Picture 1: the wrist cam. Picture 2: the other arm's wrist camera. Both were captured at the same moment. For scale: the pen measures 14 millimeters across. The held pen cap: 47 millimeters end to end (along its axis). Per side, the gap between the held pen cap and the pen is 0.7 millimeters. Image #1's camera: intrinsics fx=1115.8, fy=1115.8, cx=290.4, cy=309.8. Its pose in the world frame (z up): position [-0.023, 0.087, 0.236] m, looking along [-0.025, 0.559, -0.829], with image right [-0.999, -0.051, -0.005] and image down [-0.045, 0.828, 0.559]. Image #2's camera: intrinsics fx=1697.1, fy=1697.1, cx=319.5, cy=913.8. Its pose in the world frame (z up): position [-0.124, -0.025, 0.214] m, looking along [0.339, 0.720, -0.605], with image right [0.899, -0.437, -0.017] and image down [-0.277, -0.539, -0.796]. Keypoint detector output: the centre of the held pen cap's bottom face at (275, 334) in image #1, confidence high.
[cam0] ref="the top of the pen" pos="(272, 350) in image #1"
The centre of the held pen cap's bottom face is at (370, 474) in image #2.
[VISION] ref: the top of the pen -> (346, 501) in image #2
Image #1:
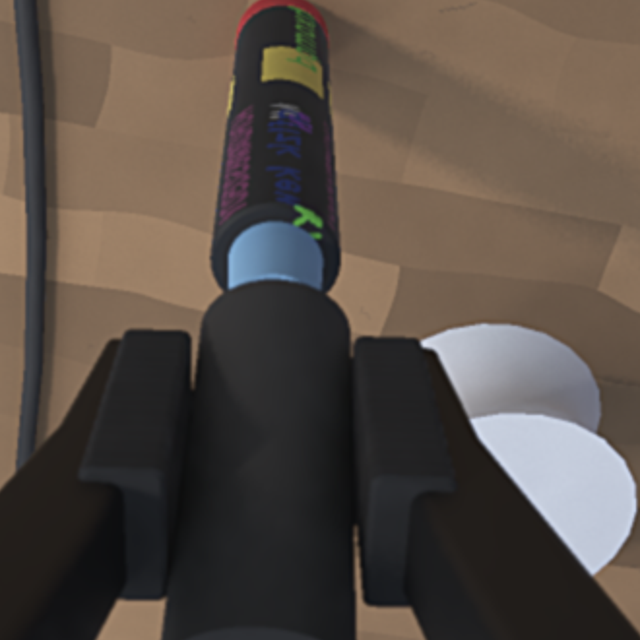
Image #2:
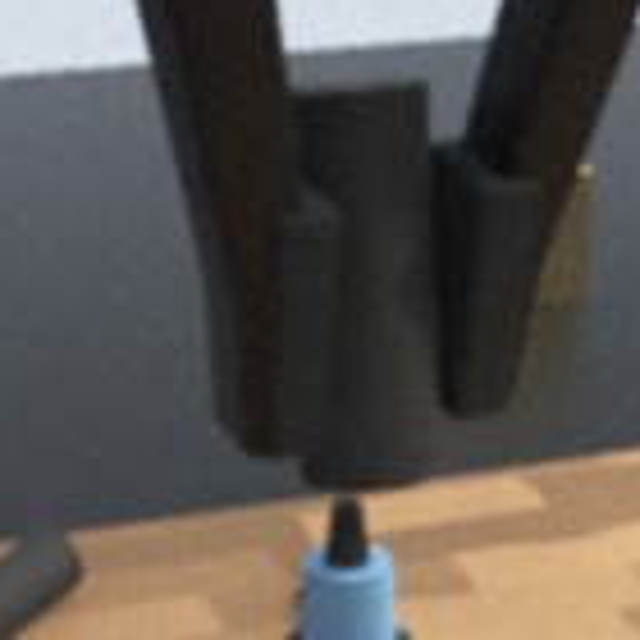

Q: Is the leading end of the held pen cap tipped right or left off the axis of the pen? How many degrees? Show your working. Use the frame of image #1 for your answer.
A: Leading end at (275, 334)
30 mm back along its center line: (265, 532)
If it were straight, that would be at (271, 504)
The difference has a component of 5.2 px left
At about 9.73 px/mm, that's 5.2 / 9.73 = 0.5 mm
Its back end leans asin(0.5 / 30) = 1° that way, so its leading end points right
Answer: Right, 1°

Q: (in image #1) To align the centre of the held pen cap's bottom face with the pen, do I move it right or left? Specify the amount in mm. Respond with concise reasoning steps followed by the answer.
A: Leading end at (275, 334), pen at (272, 350)
Gap along the axis ≈ 6.8 mm
Pushed straight on, it lands at (276, 303)
Its miss has a component of 2.3 px right
Scale that way ≈ 7.65 px/mm
Offset = 2.3 / 7.65 = 0.3 mm
Answer: Left, 0.3 mm

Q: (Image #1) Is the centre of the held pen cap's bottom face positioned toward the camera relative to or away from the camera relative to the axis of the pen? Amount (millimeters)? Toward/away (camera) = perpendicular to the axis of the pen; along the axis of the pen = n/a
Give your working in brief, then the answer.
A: Image #1: leading end at (275, 334), pen at (272, 350)
Image #2: leading end at (370, 474), pen at (346, 501)
Let g be the gap along the axis, d the offset away from image #1's camera, and s the offset to the right in image #1
s ≈ 0.3 mm
In image #1 it looks -2.0 mm out along the axis: 0.59 g + 0.81 d = -2.0
In image #2 it looks 3.5 mm out along the axis: 0.92 g + 0.36 d - 0.19 s = 3.5
Solving: g = 6.8 mm, d = -7.4 mm
Answer: Toward, 7.4 mm

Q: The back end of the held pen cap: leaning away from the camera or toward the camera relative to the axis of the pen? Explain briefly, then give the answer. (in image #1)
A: If it were straight, the held pen cap would be seen about 35° from end-on
It's seen about 43° from end-on
Its back end leans 43 - 35 = 8° away from the camera, so its leading end points toward the camera
Answer: Away

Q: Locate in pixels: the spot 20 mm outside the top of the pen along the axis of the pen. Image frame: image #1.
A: (269, 450)

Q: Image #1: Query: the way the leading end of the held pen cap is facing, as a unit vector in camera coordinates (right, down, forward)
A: [0.03, -0.67, 0.74]

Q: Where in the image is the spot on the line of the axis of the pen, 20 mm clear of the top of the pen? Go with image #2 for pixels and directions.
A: (345, 359)

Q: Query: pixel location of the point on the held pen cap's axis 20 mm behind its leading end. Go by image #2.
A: (362, 319)

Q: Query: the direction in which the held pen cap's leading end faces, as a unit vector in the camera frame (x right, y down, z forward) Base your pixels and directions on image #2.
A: [0.07, 0.87, 0.49]

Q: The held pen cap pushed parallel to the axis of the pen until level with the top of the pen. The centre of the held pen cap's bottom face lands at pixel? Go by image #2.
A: (370, 522)
